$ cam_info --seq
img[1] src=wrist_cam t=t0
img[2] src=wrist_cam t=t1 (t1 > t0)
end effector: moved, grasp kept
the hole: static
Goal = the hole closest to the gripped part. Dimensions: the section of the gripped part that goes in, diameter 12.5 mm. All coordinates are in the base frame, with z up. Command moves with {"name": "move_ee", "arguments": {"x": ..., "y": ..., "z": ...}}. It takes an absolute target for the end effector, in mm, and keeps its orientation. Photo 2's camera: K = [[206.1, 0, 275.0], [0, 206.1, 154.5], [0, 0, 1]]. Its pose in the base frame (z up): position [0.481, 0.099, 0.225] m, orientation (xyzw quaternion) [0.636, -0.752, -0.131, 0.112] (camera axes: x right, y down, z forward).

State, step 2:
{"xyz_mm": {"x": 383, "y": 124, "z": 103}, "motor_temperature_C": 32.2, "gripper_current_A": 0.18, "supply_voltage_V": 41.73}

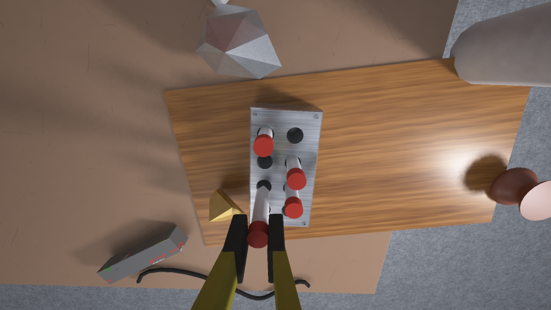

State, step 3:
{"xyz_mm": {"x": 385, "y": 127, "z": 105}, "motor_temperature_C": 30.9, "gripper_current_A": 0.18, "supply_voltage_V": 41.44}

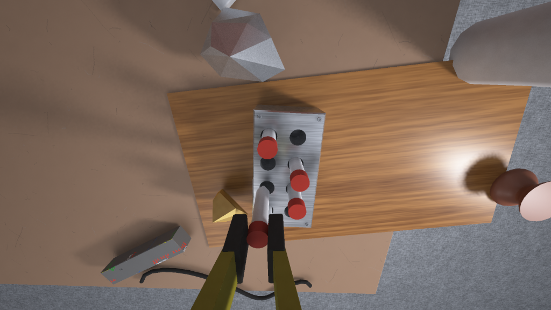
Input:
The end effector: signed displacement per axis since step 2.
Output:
{"x": 2, "y": 3, "z": 2}
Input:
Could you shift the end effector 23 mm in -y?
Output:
{"name": "move_ee", "arguments": {"x": 385, "y": 104, "z": 105}}
